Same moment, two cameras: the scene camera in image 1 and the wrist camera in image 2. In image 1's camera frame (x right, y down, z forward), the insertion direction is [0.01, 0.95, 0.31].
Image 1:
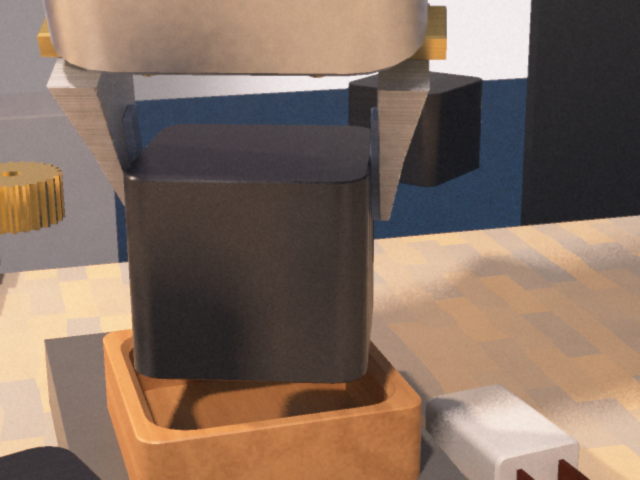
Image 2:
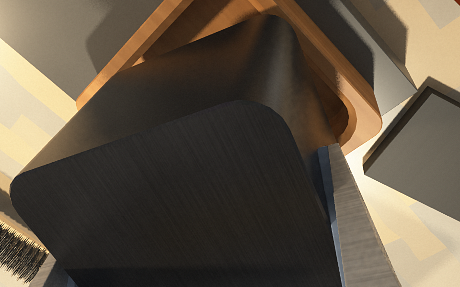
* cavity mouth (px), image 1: (252, 365)
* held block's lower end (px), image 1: (260, 336)
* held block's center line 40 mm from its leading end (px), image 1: (257, 177)
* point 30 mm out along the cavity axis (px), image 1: (250, 250)
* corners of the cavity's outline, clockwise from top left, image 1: (123, 337), (327, 313), (398, 397), (159, 430)
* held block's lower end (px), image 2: (227, 133)
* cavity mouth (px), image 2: (222, 116)
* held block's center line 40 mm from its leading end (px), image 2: (196, 234)
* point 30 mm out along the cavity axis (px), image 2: (201, 176)
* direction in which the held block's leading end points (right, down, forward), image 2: [0.15, -0.52, 0.84]
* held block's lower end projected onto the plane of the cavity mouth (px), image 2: (231, 118)
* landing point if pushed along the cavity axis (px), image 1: (261, 368)
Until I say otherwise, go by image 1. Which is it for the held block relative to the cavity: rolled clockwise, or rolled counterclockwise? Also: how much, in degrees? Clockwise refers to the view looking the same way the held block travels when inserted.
clockwise, 21°
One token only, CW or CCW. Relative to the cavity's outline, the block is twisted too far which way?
CW
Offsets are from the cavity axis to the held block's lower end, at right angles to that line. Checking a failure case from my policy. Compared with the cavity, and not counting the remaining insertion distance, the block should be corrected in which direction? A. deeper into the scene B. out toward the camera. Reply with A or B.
A
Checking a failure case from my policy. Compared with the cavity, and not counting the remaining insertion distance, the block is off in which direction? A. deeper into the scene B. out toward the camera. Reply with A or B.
B
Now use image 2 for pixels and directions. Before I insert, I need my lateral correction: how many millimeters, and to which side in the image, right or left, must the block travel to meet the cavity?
2.8 mm, left
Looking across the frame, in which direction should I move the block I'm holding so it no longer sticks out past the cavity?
To the left.
